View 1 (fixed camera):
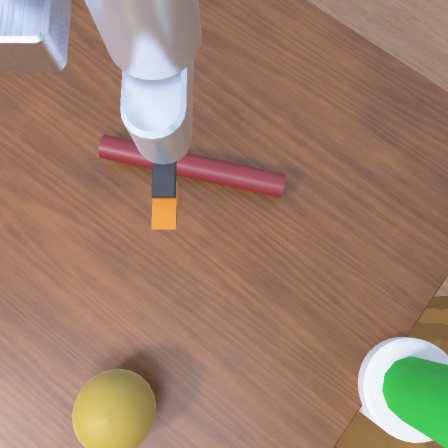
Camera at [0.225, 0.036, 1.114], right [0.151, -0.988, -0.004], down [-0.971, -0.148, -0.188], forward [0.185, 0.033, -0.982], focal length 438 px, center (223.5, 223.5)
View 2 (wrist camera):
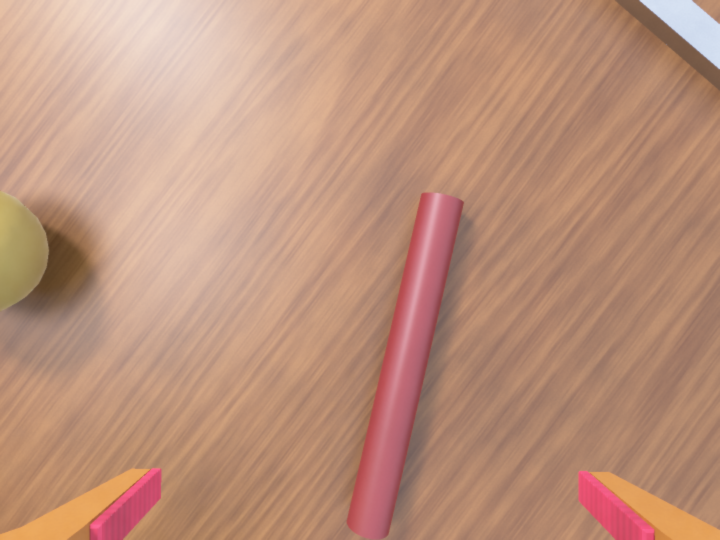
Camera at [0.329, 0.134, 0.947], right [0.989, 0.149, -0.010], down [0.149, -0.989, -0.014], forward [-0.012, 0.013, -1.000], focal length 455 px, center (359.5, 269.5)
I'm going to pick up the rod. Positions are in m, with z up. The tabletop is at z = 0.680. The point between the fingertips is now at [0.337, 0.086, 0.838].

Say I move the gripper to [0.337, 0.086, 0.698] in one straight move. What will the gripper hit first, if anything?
Nothing

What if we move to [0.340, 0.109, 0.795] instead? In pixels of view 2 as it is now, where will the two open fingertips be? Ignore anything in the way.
[237, 355] and [534, 357]

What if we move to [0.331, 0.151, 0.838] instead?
[176, 208] and [588, 208]

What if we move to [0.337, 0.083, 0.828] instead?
[177, 475] and [558, 478]

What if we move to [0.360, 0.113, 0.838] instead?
[271, 384] and [688, 386]

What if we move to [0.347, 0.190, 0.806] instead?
[291, 108] and [609, 108]
